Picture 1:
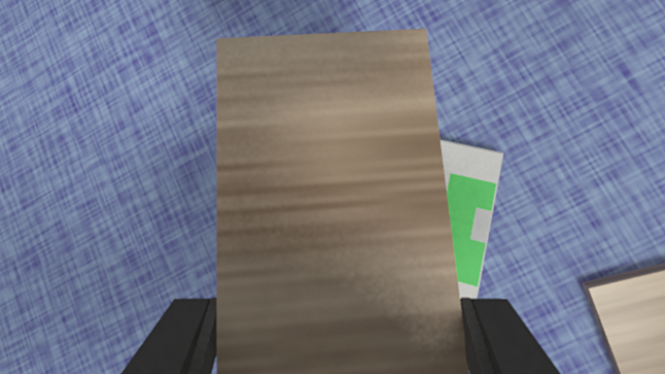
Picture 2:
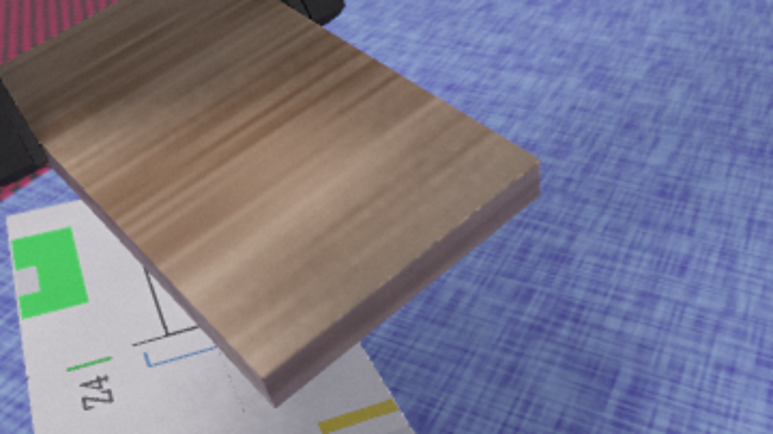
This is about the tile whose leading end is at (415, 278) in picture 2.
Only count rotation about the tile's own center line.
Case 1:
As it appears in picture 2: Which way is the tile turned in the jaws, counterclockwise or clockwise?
Counterclockwise
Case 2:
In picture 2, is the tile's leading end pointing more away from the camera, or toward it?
Toward
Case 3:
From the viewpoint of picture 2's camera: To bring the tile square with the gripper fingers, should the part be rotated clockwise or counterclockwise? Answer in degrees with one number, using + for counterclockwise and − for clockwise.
-3
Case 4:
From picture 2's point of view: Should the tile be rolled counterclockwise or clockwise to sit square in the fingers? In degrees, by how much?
Clockwise, 3°
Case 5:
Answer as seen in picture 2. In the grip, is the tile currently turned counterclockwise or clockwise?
Counterclockwise
